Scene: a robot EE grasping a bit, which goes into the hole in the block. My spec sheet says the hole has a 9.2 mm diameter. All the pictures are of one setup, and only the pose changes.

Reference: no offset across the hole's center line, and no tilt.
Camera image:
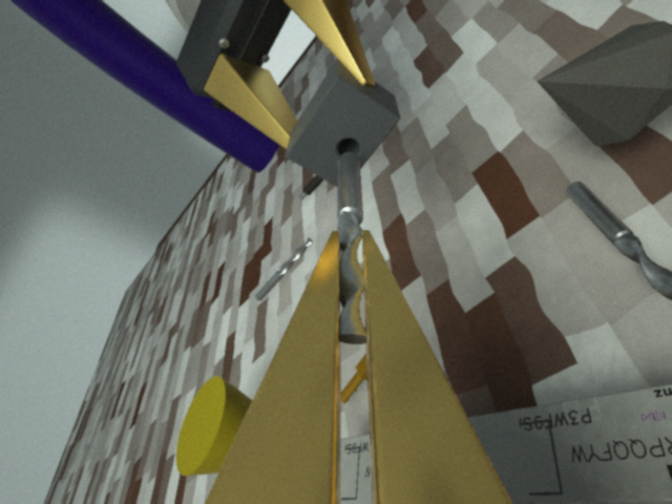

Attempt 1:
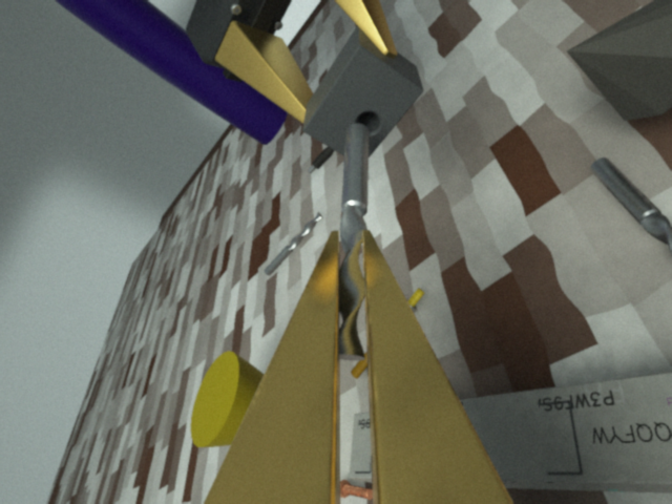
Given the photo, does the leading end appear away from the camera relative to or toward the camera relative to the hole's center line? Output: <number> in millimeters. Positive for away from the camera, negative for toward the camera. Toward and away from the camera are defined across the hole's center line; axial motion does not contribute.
-3
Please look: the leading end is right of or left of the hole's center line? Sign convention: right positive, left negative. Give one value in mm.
-4
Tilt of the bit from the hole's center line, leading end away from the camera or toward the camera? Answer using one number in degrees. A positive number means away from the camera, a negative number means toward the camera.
-10.8
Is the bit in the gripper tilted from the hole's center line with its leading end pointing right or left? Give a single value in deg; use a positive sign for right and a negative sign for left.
+2.7
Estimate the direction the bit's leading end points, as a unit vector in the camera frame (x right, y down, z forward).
[0.06, -0.81, 0.59]

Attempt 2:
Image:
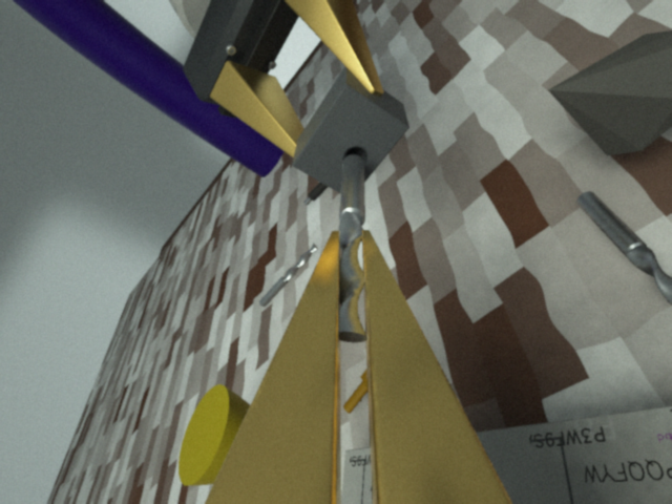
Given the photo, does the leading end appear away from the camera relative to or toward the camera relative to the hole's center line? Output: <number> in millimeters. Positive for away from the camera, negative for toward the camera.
-1
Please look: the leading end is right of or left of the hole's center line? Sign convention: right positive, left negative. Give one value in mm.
-1
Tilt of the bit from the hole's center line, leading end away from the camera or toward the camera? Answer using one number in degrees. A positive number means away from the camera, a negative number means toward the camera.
+0.8
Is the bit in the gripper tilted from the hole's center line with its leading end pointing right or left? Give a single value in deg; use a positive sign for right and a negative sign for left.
+0.9
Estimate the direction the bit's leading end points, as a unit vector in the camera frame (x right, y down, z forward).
[0.04, -0.62, 0.79]

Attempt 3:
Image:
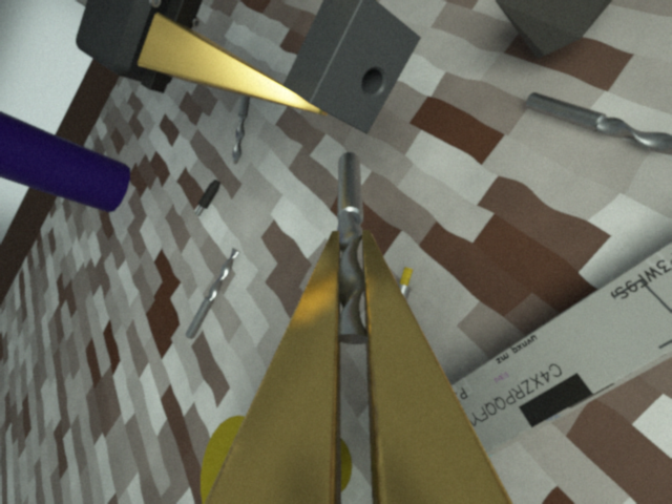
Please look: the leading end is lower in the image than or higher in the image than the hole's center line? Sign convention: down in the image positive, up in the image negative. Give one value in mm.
+30
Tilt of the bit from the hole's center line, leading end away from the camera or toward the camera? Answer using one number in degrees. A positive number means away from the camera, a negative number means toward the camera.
+21.5
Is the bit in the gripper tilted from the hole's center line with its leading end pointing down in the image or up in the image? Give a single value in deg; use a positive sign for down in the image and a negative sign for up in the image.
-18.3
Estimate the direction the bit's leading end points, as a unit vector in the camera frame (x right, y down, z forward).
[0.01, -0.63, 0.77]

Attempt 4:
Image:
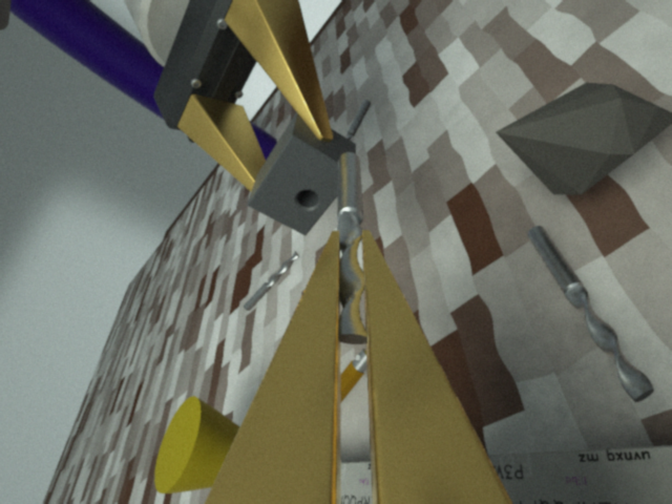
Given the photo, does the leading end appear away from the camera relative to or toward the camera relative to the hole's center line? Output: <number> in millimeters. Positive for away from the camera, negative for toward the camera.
-21
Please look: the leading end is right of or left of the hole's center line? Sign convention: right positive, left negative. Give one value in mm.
+16
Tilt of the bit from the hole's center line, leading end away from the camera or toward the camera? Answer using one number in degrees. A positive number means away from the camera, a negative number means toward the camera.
+1.7
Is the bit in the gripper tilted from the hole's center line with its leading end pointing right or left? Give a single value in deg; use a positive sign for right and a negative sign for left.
-1.2
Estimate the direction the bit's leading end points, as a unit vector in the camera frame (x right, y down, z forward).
[0.01, -0.63, 0.77]

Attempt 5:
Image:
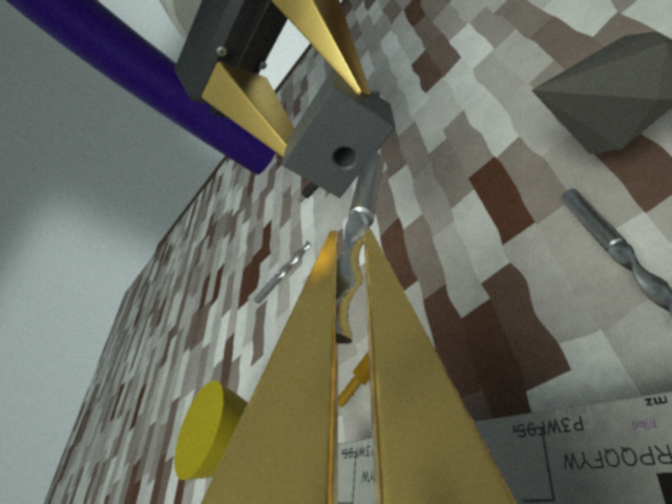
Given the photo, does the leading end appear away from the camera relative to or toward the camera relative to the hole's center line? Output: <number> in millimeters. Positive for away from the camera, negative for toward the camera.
-3
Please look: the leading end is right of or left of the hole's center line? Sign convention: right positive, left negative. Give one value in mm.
+12
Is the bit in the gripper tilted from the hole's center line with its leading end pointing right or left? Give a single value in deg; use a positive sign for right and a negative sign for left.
+9.0
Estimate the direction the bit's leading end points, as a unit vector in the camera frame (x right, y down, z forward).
[0.17, -0.63, 0.76]

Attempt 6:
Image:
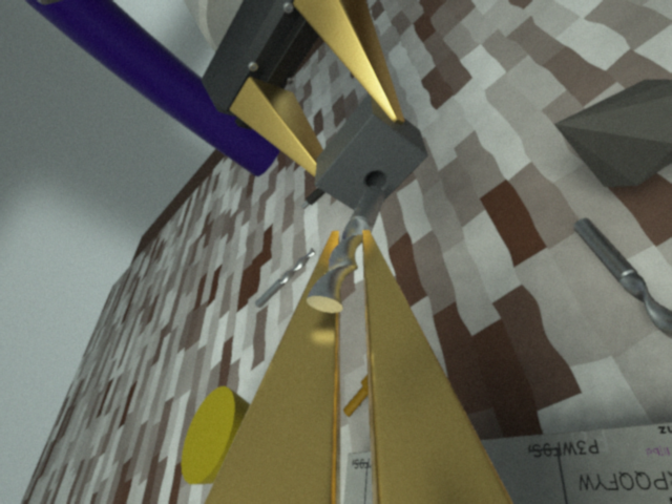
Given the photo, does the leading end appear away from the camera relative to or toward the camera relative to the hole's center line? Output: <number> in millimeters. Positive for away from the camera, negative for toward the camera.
-1
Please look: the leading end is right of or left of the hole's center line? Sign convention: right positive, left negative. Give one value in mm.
-1
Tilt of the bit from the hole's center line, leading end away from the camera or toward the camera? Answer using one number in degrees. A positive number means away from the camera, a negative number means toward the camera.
+17.3
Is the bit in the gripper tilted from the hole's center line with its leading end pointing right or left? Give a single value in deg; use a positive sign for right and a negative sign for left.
+8.7
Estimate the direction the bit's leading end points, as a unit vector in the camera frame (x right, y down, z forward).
[0.21, -0.39, 0.90]

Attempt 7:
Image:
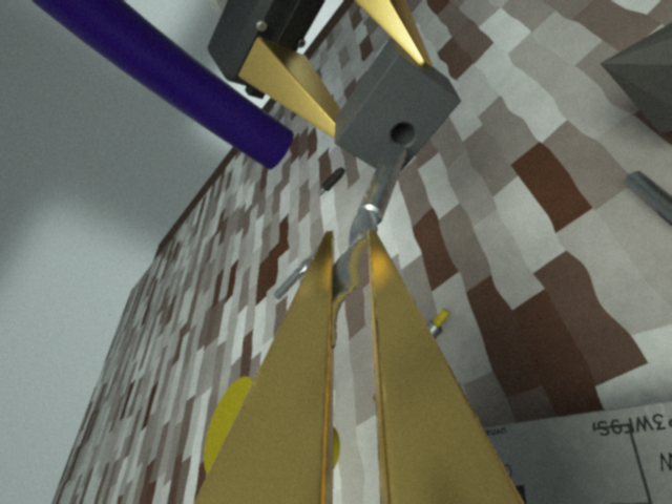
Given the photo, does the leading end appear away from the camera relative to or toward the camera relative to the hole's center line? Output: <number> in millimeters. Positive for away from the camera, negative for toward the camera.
+3
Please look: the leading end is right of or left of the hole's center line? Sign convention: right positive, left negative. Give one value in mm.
-4
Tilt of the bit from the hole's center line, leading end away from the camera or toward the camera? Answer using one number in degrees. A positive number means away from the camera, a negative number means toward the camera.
-0.8
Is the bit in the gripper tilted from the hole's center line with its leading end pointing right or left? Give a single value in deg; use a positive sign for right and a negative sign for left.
+18.2
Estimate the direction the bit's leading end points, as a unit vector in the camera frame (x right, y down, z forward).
[0.31, -0.68, 0.67]
